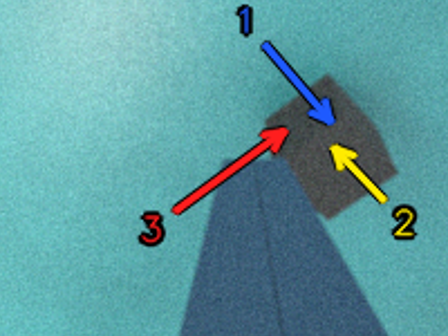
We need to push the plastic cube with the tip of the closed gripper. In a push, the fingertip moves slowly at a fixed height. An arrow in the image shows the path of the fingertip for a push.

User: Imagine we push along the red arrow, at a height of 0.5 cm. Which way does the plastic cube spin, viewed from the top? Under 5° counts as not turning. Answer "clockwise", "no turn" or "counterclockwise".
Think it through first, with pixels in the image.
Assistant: The push goes from (176, 210) to (283, 131).
In the image, it goes mostly right.
The center of mass is at (327, 145). Projected to the push's height, it's at (322, 130).
The push's line passes above the center of mass.
Pushing right, above the center of mass, turns it clockwise.
Answer: clockwise
